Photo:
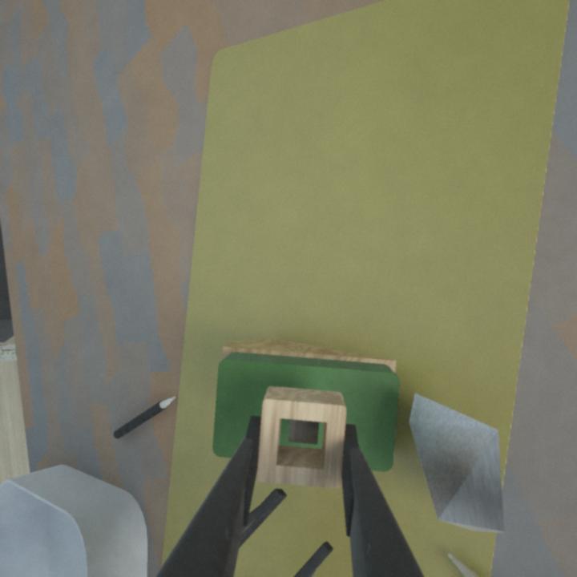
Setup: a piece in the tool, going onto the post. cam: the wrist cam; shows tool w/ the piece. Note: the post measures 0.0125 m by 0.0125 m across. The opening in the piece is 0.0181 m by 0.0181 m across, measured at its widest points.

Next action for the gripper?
It's lined up and straight, so guide it straight on.
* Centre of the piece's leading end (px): (302, 425)
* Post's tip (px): (304, 428)
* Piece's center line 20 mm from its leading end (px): (301, 442)
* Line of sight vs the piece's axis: 18 degrees
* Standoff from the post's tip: 1 mm
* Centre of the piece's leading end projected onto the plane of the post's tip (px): (302, 425)
